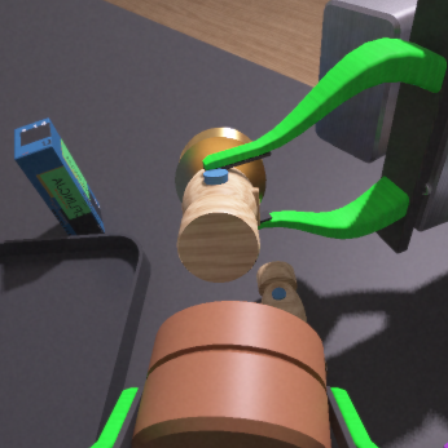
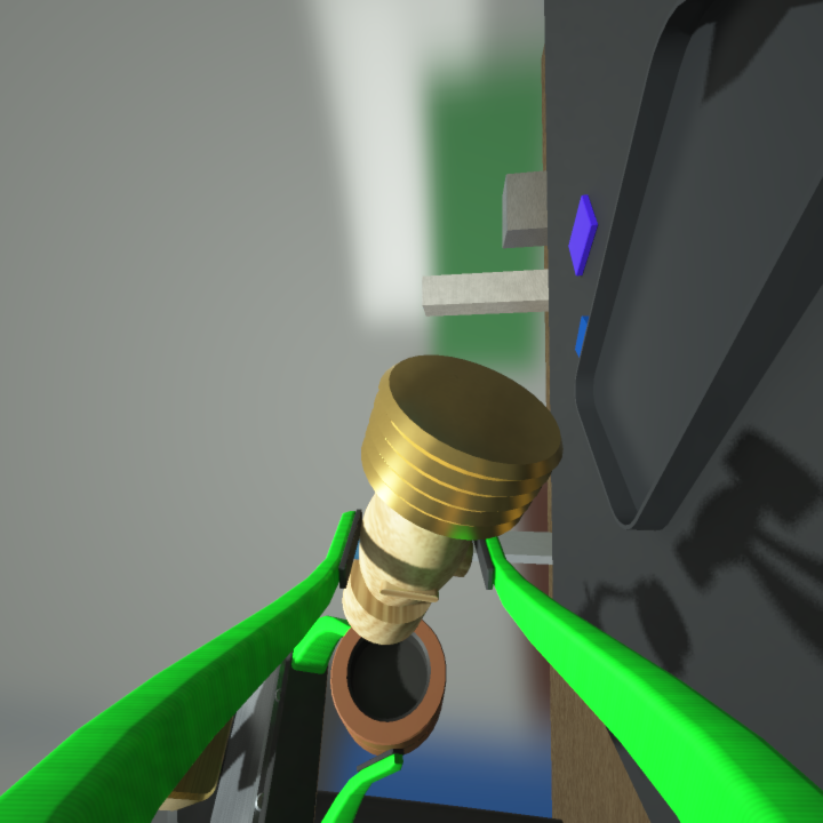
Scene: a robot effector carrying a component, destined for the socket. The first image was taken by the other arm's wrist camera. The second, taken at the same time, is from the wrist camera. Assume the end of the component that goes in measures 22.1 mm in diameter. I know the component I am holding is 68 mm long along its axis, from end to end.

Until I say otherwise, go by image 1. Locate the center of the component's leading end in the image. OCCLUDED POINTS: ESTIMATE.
(218, 249)
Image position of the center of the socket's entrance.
(238, 351)
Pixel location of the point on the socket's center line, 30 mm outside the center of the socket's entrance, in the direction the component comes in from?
(246, 252)
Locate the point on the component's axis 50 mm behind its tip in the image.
(220, 185)
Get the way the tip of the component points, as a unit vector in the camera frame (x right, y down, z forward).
[0.02, 0.52, -0.85]
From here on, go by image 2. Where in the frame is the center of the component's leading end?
(382, 602)
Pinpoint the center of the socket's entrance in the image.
(388, 668)
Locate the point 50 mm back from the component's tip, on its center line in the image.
(442, 473)
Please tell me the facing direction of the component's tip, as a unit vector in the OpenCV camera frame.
[-0.28, 0.79, 0.55]
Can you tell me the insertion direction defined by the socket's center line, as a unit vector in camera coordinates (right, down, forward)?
[0.01, 0.75, 0.66]
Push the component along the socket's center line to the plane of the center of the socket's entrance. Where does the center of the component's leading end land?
(387, 642)
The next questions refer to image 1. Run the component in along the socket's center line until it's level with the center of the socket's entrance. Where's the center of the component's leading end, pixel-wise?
(204, 349)
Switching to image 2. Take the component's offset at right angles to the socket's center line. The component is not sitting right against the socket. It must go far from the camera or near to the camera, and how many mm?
Near to the camera, by 7.3 mm.
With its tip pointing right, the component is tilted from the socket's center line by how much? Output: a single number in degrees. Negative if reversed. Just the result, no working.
-17.5
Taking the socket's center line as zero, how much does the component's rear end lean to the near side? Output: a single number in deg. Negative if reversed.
-2.7
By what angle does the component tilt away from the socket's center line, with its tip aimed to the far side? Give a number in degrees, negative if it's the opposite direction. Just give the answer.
-2.7
